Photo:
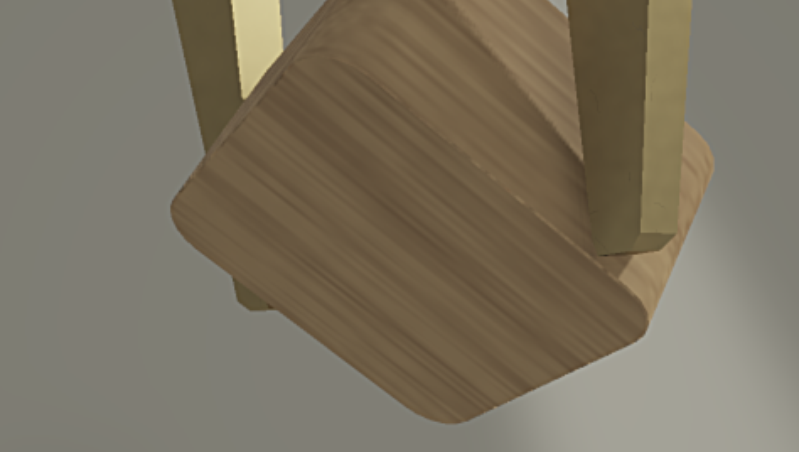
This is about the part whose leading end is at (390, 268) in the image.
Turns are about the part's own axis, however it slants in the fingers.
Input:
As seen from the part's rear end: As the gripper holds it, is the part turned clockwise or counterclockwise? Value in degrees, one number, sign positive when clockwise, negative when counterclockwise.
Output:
+18
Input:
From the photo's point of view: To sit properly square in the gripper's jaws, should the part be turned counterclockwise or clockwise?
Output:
clockwise
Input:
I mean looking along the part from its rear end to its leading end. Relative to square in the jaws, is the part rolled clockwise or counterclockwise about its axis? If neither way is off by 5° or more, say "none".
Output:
clockwise
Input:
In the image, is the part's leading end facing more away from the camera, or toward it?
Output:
toward
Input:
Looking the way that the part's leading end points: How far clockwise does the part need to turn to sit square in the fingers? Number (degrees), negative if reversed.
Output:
-18
